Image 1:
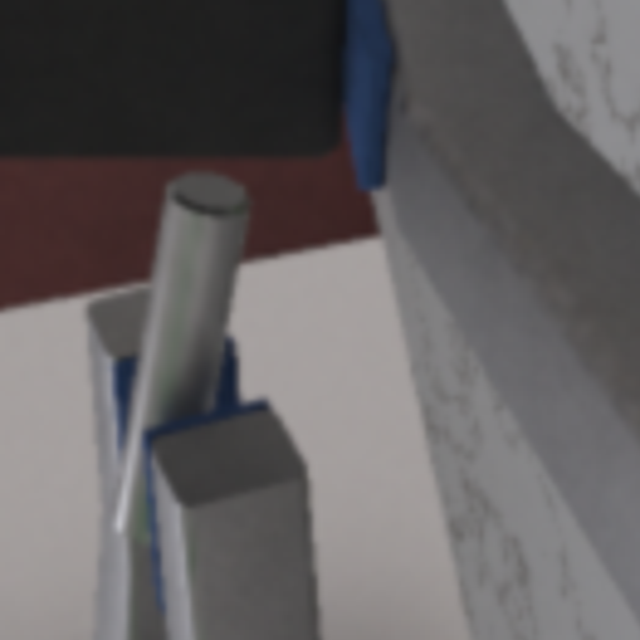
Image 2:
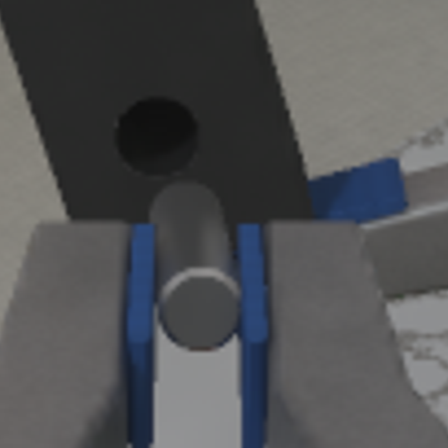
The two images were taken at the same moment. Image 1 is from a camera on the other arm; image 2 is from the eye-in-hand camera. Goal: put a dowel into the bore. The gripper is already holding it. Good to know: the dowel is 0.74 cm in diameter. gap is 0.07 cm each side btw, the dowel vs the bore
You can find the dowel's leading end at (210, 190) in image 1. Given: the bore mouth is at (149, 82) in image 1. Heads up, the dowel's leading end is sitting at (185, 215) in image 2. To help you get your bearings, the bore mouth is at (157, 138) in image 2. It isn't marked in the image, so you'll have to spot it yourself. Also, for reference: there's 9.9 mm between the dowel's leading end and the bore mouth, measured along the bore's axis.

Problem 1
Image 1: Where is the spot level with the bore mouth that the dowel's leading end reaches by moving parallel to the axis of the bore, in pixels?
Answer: (211, 90)

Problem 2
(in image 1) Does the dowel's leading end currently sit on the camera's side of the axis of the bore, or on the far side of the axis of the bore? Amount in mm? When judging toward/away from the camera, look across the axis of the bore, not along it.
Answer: 1.3 mm to the camera's side

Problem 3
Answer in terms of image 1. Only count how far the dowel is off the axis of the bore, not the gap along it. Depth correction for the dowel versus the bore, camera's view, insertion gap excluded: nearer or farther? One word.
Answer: farther

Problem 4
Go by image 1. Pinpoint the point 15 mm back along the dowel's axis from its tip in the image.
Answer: (183, 338)

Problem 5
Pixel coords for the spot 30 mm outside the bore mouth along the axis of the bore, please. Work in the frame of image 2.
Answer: (156, 252)

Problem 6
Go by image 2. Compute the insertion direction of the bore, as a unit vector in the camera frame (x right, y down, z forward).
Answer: [-0.01, -0.31, 0.95]

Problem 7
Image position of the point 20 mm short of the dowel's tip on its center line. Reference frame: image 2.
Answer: (194, 266)

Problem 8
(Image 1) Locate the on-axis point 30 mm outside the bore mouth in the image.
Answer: (147, 370)

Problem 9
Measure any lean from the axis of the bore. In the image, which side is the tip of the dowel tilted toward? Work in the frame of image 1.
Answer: Right

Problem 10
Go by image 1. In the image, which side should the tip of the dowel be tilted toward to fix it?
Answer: Left

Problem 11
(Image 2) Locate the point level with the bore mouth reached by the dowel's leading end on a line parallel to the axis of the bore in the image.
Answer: (185, 179)

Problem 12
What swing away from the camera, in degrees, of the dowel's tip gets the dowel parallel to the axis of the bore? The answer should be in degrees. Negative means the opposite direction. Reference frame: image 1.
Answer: -5

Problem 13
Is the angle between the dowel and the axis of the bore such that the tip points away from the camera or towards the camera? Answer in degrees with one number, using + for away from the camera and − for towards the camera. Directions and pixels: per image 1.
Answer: +5

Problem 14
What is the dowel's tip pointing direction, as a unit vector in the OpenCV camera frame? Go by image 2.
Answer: [-0.04, -0.15, 0.99]
